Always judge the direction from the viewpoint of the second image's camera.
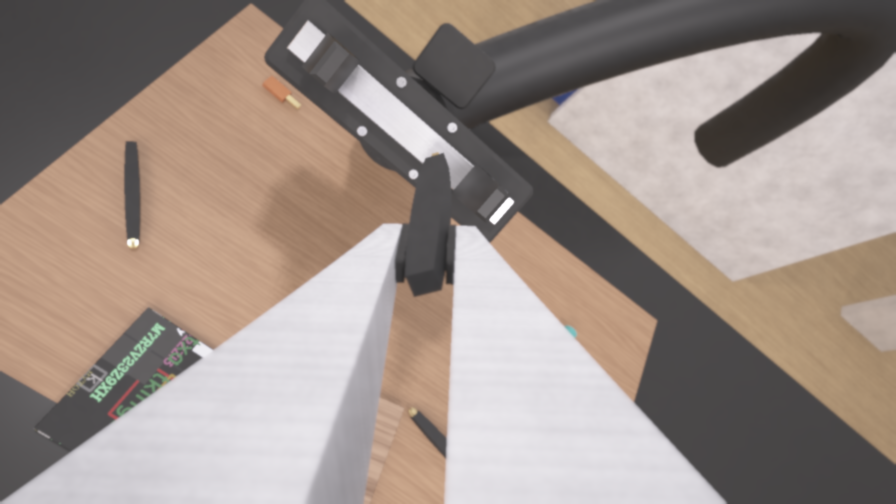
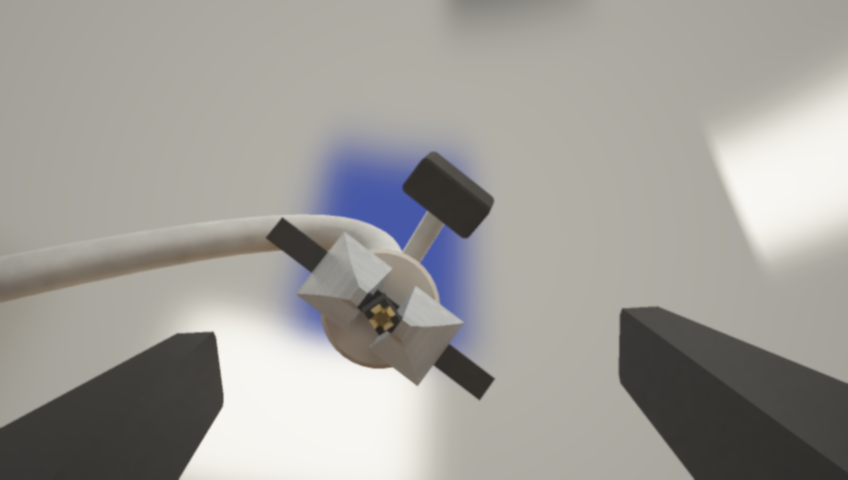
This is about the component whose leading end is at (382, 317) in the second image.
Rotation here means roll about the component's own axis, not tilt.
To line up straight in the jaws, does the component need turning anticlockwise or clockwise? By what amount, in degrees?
Anticlockwise, 18.5°
